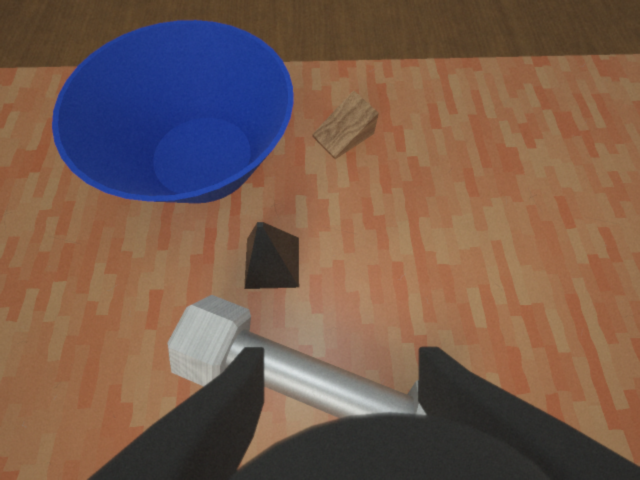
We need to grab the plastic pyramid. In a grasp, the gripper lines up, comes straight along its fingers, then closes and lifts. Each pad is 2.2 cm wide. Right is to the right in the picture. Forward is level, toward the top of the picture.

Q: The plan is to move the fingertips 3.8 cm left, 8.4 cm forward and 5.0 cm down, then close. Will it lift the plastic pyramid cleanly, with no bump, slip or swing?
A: Yes.

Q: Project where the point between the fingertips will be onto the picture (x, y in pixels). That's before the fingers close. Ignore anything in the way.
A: (269, 231)

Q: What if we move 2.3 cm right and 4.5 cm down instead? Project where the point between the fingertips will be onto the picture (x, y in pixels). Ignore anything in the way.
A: (380, 380)

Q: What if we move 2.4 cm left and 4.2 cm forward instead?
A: (284, 271)
